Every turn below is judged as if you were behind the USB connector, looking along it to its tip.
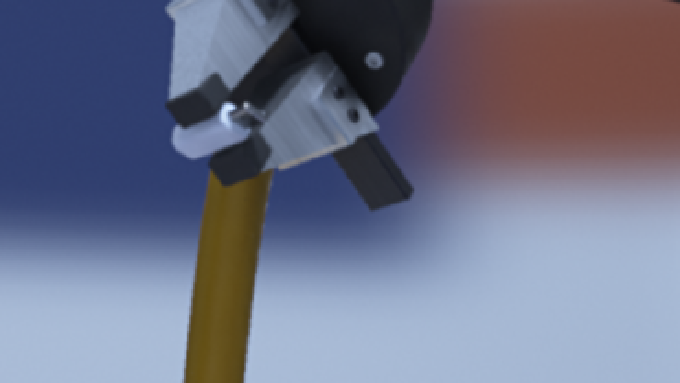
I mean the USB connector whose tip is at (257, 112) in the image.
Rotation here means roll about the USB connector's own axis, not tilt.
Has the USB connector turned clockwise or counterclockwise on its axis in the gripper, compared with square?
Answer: clockwise
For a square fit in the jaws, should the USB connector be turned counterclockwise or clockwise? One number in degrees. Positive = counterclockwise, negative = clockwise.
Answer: 28
